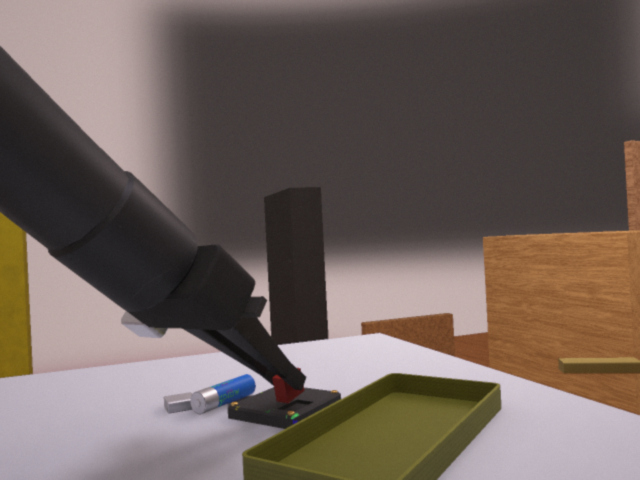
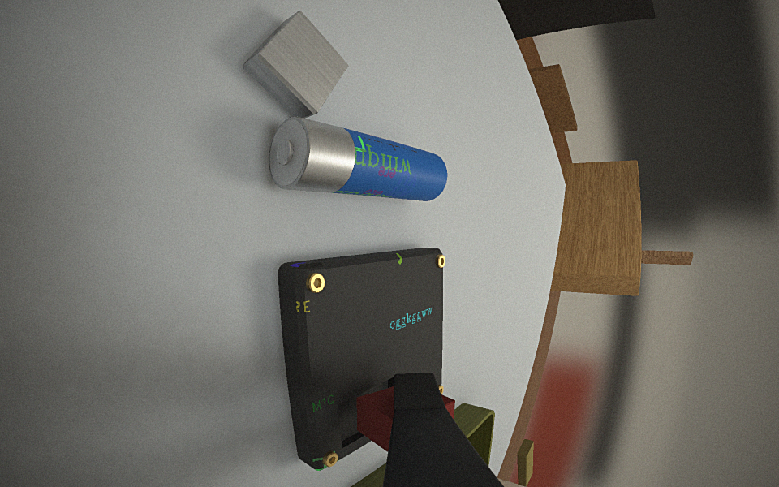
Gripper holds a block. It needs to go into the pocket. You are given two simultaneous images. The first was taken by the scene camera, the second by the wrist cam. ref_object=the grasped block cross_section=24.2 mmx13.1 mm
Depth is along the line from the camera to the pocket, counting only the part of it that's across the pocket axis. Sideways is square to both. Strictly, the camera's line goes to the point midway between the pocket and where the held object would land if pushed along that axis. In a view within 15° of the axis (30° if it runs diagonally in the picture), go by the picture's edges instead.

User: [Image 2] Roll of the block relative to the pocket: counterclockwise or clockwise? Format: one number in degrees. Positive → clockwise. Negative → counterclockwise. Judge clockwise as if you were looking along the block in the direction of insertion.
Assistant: 3
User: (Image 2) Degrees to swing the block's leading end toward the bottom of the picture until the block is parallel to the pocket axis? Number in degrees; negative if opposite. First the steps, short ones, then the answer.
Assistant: Leading end at x=384, y=404
10 mm back along its center line: x=402, y=415
If it were straight, that would be at x=406, y=413
The difference has a component of 3.5 px toward the bottom of the picture
At about 2.86 px/mm, that's 3.5 / 2.86 = 1.2 mm
Its tail end leans asin(1.2 / 10) = 7° that way, so its leading end points toward the top of the picture
Answer: 7
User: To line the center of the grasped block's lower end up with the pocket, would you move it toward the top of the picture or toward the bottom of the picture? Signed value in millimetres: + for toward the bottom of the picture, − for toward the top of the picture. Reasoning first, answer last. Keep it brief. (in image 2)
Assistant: Leading end at x=384, y=404, pocket at x=369, y=411
Gap along the axis ≈ 7.1 mm
Pushed straight in, it lands at x=369, y=398
Its miss has a component of 11.8 px toward the top of the picture
Scale that way ≈ 2.61 px/mm
Offset = 11.8 / 2.61 = 4.5 mm
Answer: 4.5
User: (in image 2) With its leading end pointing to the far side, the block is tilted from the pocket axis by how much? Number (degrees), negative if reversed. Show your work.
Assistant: Leading end at x=384, y=404
10 mm back along its center line: x=402, y=415
If it were straight, that would be at x=406, y=413
The difference has a component of 2.4 px to the near side
At about 1.54 px/mm, that's 2.4 / 1.54 = 1.6 mm
Its tail end leans asin(1.6 / 10) = 9° that way, so its leading end points to the far side
Answer: 9
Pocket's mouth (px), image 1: x=295, y=405
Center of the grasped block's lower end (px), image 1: x=290, y=396
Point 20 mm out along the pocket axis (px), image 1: x=294, y=382
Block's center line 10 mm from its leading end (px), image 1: x=288, y=385
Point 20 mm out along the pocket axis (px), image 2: x=412, y=428
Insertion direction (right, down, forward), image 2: [-0.77, -0.02, 0.64]
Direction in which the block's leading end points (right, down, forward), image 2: [-0.63, -0.03, 0.78]
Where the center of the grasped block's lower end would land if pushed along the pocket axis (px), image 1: x=291, y=404
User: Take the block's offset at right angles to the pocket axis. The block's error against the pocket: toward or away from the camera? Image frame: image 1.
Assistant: Away
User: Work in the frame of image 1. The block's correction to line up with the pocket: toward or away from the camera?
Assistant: Toward
